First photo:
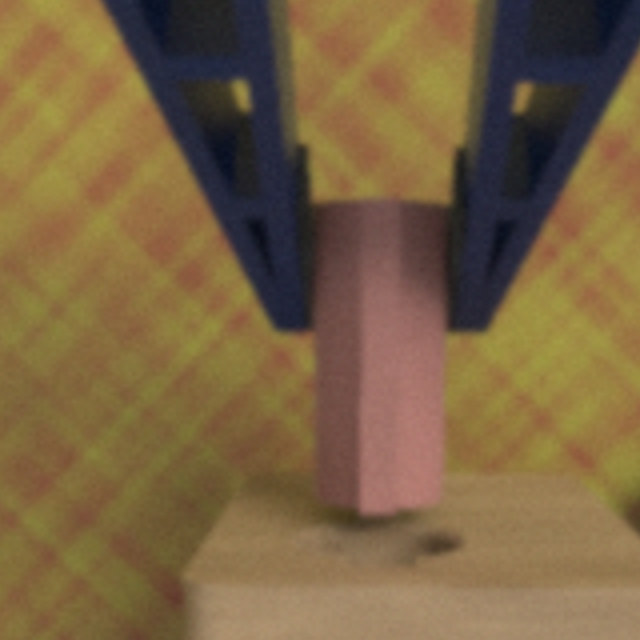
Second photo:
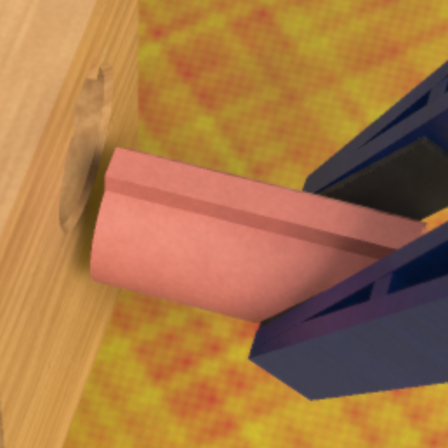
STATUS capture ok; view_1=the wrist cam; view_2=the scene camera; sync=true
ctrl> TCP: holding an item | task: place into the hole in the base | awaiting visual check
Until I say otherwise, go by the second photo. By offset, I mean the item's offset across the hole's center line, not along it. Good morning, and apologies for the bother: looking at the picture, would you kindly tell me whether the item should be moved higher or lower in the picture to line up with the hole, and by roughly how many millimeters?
Higher, by 8 mm
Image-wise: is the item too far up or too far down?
Too far down
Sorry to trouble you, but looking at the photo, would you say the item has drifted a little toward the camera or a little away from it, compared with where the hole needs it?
away
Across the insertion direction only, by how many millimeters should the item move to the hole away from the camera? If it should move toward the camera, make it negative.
-12 mm
